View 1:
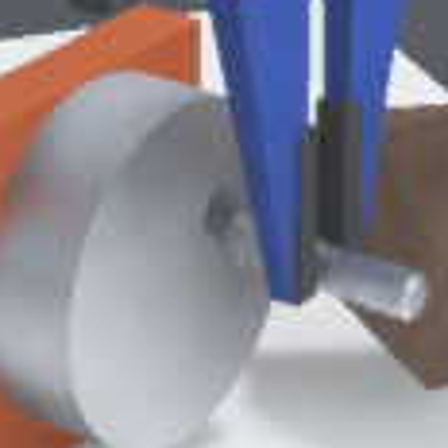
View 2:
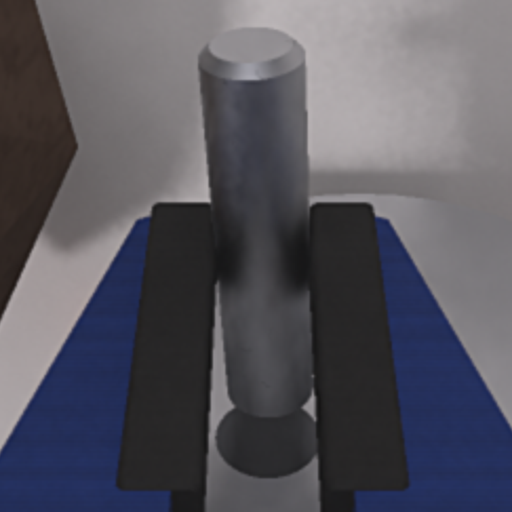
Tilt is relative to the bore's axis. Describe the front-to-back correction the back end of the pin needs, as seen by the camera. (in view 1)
Leaning toward the camera
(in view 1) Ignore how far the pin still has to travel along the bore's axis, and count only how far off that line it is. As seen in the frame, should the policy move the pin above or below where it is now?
Above
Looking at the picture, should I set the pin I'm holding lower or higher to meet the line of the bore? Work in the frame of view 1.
higher
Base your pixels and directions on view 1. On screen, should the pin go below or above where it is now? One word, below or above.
above
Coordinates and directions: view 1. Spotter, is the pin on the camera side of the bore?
No
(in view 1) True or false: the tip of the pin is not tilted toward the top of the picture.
False
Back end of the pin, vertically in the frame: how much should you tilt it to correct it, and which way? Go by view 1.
2°, up
